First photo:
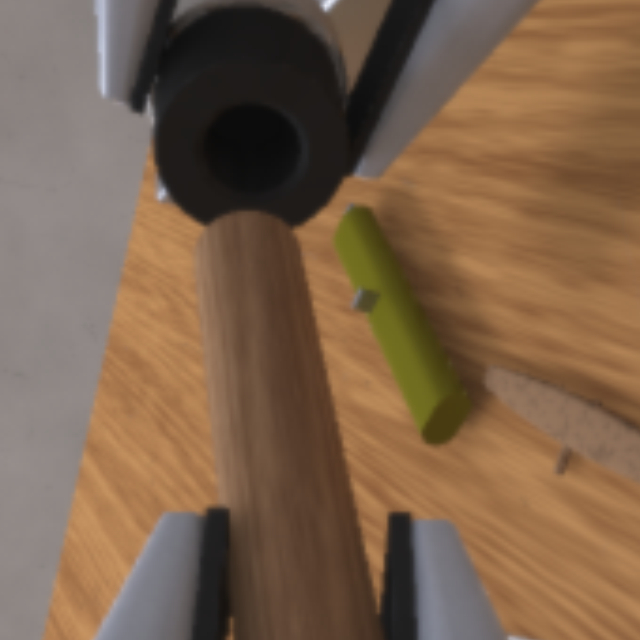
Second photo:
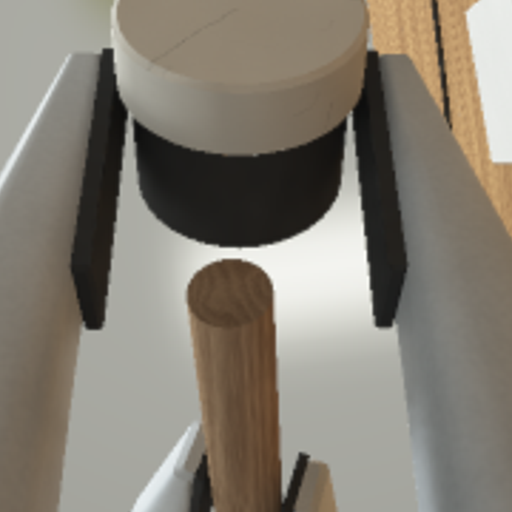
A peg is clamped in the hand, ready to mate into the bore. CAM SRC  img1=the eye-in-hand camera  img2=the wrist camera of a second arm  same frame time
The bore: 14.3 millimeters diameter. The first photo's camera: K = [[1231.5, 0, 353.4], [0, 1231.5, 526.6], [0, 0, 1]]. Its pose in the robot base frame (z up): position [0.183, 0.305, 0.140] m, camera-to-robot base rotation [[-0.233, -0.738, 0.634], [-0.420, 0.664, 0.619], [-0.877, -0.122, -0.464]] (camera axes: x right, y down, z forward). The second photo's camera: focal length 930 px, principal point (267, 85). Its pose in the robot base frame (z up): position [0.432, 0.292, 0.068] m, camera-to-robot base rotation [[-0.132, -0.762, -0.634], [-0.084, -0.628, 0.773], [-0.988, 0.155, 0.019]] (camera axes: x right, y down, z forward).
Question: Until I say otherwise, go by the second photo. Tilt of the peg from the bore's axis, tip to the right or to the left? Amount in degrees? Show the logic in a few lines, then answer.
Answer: Tip at (229, 292)
50 mm back along its center line: (244, 459)
If it were straight, that would be at (231, 456)
The difference has a component of 13.3 px to the right
At about 5.17 px/mm, that's 13.3 / 5.17 = 2.6 mm
Its rear end leans asin(2.6 / 50) = 3° that way, so its tip points to the left
So: 3 degrees left
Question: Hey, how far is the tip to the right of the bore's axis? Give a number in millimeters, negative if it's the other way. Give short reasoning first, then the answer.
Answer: Tip at (229, 292), bore at (240, 172)
Gap along the axis ≈ 27.2 mm
Pushed straight in, it lands at (229, 169)
Its miss has a component of 11.1 px to the left
Scale that way ≈ 7.08 px/mm
Offset = 11.1 / 7.08 = 1.6 mm
So: -1.6
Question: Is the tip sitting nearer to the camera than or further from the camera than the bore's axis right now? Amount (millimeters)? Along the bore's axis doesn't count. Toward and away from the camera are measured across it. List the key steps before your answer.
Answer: The second photo: tip at (229, 292), bore at (240, 172)
The first photo: tip at (247, 258), bore at (252, 153)
Let g be the gap along the axis, d the offset away from the second photo's camera, and s the offset to the right in the second photo
s ≈ -1.6 mm
In the second photo it looks 19.0 mm out along the axis: 0.71 g - 0.7 d - 0.01 s = 19.0
In the first photo it looks 12.9 mm out along the axis: 0.48 g + 0.81 d + 0.34 s = 12.9
Solving: g = 27.2 mm, d = 0.5 mm
So: 0.5 mm further
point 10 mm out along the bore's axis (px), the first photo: (254, 189)
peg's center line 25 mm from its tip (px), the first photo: (266, 378)
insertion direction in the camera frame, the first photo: [-0.10, -0.71, 0.70]
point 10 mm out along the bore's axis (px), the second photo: (239, 221)
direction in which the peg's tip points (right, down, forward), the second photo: [-0.03, -0.79, -0.62]
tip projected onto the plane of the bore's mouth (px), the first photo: (240, 154)
